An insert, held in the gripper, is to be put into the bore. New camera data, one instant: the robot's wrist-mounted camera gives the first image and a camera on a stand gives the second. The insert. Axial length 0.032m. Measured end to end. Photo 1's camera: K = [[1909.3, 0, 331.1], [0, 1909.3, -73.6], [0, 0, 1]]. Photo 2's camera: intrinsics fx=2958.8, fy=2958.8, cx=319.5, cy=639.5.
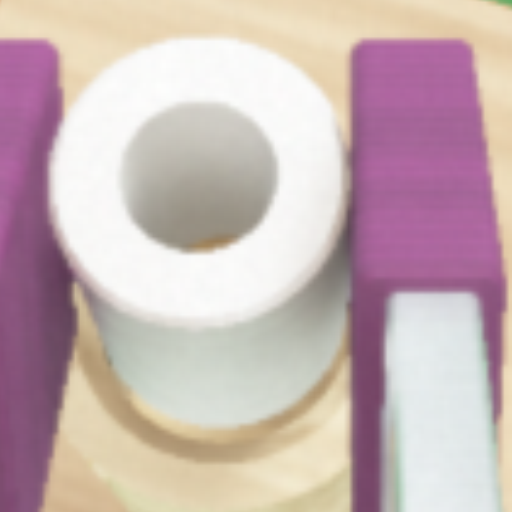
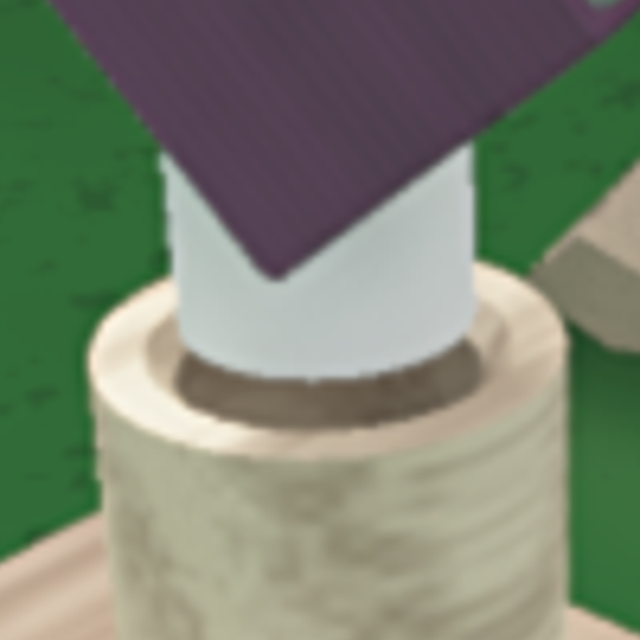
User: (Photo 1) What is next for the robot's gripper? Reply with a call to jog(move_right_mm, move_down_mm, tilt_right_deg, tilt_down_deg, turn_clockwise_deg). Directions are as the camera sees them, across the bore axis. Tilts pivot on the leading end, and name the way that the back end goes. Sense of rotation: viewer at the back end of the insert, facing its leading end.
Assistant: jog(0.0, -0.1, -1, 1, 0)
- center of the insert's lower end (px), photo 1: [222, 300]
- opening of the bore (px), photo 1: [224, 306]
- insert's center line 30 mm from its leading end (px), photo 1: [200, 184]
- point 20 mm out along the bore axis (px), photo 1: [204, 242]
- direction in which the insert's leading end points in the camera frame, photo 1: [0.00, 0.44, 0.90]
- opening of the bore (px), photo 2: [327, 344]
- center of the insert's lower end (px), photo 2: [326, 315]
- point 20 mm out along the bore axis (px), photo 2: [314, 70]
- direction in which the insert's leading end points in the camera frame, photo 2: [0.06, 0.86, 0.50]
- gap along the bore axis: 2.3 mm
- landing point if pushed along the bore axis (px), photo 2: [328, 344]
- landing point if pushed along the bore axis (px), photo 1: [224, 307]
